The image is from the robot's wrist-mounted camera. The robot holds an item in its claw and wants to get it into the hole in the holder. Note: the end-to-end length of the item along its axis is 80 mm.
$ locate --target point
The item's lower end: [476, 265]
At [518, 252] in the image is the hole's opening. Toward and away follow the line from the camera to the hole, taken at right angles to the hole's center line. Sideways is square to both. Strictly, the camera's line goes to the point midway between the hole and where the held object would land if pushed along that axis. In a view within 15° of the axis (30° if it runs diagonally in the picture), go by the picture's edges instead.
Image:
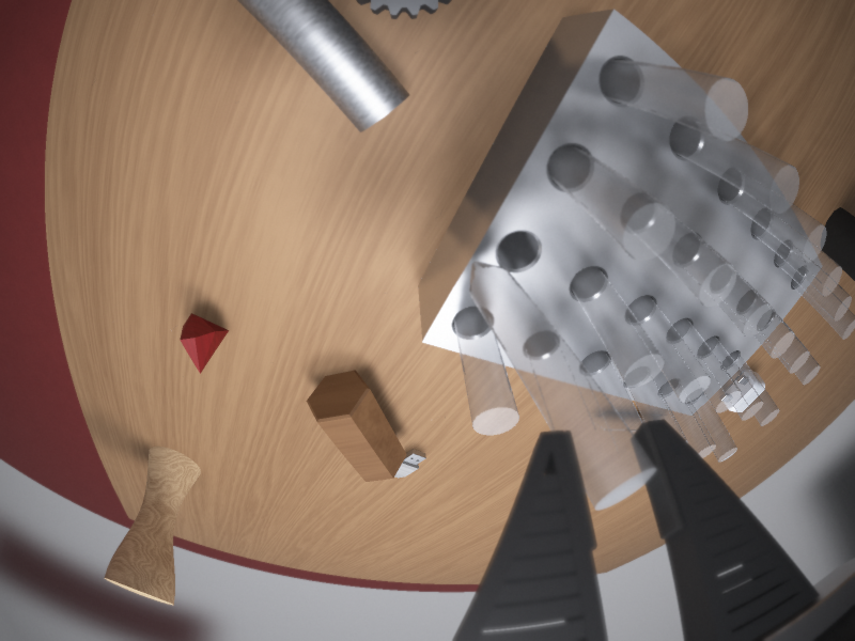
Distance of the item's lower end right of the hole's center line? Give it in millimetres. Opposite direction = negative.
-14.5
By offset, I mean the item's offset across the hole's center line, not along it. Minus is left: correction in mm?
14.5 mm
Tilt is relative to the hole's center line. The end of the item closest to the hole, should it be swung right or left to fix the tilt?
It should be swung right.
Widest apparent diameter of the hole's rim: 43 px
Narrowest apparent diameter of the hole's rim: 36 px
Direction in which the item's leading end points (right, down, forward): [-0.26, -0.60, 0.75]
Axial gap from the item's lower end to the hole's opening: 3.3 mm
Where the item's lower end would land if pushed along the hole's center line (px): [474, 260]
